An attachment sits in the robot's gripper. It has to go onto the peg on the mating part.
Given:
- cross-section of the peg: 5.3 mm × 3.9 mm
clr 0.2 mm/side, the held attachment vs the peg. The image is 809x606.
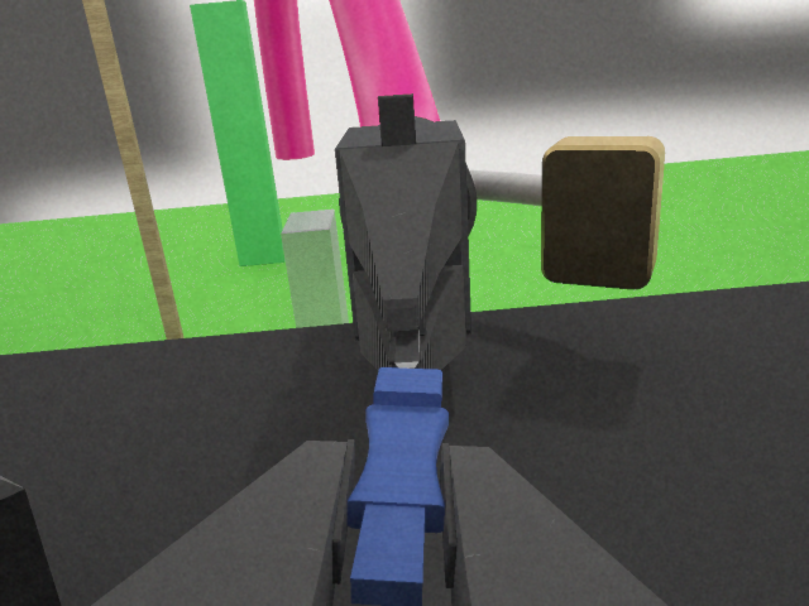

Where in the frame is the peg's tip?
[407, 372]

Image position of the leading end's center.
[410, 392]

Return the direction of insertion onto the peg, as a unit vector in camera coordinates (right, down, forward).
[0.01, -0.38, 0.92]

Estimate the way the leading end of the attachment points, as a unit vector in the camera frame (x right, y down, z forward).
[0.07, -0.39, 0.92]

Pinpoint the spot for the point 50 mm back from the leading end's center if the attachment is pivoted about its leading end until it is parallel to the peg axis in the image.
[408, 584]

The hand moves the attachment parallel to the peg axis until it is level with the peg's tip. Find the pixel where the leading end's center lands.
[410, 365]

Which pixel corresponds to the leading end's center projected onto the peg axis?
[406, 399]

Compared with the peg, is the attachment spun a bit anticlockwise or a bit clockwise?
clockwise

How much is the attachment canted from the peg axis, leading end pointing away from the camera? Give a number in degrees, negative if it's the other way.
0

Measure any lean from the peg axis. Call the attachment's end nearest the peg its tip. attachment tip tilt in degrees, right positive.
3

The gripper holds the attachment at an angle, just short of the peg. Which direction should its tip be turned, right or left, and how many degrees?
Left, 3 degrees

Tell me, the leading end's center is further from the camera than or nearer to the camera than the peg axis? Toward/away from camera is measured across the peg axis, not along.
nearer

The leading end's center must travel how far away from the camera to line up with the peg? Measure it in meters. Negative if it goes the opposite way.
+0.0017

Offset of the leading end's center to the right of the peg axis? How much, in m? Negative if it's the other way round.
+0.0006

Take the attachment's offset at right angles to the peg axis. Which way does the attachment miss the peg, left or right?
right

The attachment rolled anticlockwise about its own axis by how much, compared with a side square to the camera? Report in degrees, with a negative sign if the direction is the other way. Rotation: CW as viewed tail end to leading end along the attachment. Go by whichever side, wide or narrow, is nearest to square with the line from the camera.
+5

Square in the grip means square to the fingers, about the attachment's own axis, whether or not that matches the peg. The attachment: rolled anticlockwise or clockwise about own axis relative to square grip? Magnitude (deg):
anticlockwise, 1°
